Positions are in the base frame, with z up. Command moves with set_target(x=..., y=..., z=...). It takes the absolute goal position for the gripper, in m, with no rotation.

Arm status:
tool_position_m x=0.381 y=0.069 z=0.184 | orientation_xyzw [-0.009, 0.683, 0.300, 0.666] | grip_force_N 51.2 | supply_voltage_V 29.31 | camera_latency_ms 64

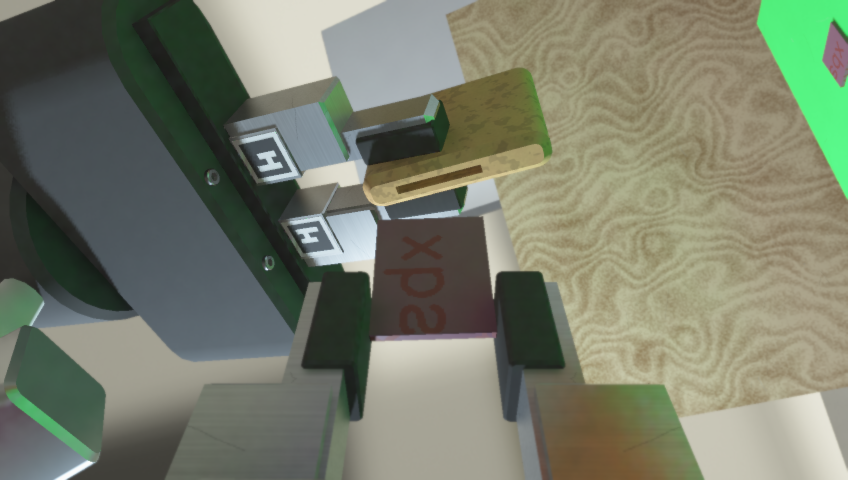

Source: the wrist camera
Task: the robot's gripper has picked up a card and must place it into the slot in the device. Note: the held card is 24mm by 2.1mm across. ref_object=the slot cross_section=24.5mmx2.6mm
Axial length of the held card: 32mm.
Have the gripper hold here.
set_target(x=0.381, y=0.069, z=0.184)
